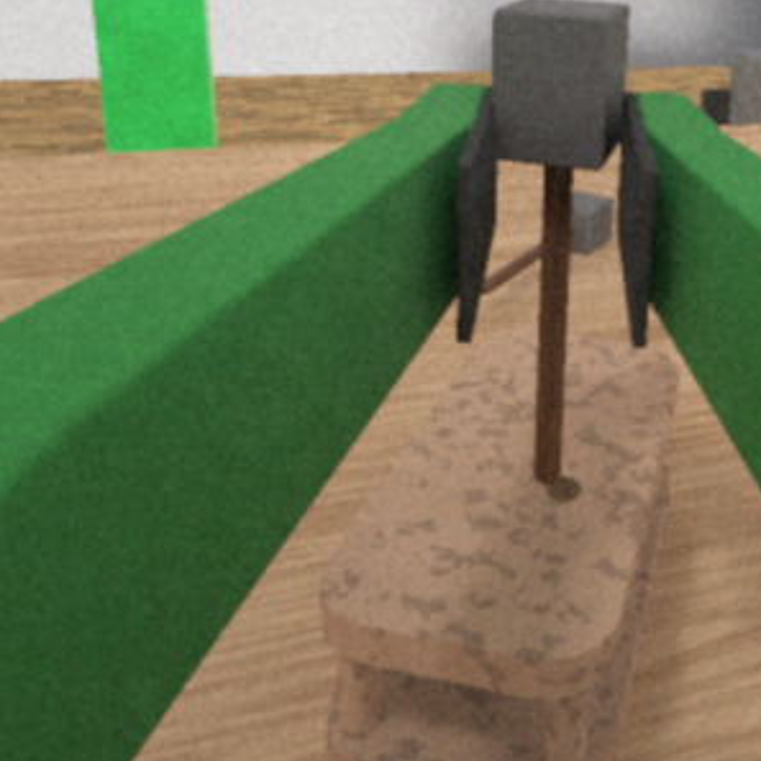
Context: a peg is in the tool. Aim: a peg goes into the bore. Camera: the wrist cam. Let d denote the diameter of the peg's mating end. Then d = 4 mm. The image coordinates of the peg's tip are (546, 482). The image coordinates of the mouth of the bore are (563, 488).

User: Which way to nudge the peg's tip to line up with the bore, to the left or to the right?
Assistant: Right
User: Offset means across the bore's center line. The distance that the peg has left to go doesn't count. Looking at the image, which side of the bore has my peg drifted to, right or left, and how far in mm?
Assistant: Left, 2.5 mm
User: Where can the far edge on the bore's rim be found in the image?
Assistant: (563, 476)
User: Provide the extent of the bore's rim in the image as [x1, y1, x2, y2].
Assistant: [544, 477, 582, 501]
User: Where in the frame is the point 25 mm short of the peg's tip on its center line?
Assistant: (552, 327)
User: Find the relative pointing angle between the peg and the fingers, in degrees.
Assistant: 90
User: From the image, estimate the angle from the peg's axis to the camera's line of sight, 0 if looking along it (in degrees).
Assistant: 54
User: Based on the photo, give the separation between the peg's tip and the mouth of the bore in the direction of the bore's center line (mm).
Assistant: 1.1
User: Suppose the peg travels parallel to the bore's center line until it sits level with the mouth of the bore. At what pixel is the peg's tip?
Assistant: (546, 488)
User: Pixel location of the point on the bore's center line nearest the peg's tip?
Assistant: (563, 482)
